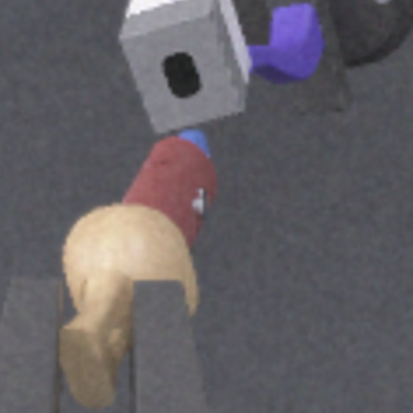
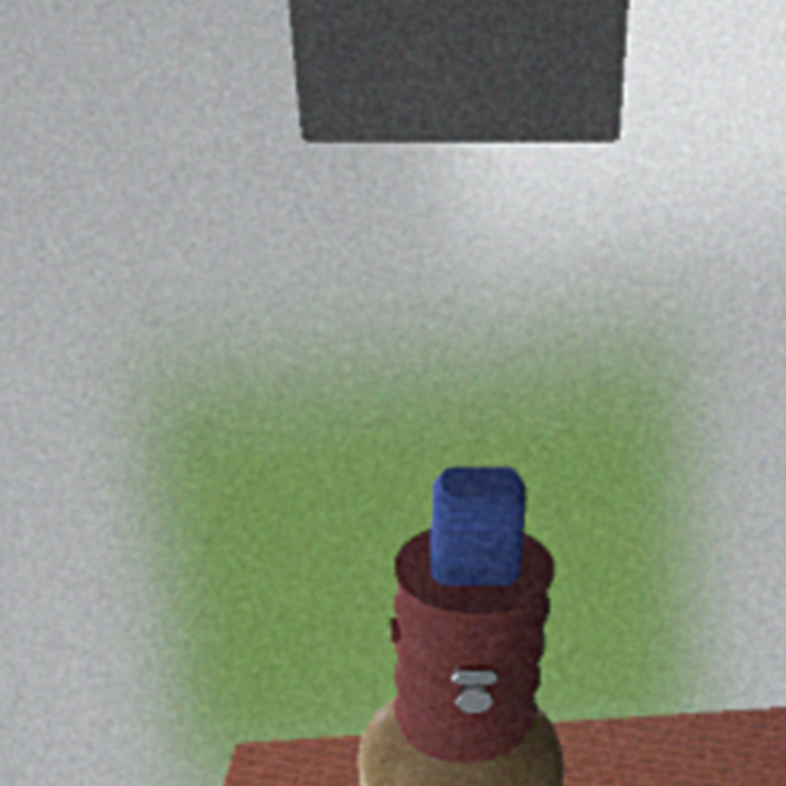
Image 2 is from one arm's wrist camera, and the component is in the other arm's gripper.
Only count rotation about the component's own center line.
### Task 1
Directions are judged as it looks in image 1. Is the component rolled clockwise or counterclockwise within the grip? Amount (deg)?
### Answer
17 deg counterclockwise

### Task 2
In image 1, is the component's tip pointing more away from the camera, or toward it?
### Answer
away

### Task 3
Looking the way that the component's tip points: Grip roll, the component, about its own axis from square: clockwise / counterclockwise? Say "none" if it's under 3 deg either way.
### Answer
counterclockwise

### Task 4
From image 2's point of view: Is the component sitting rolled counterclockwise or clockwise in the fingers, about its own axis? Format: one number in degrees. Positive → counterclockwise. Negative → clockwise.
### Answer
-17
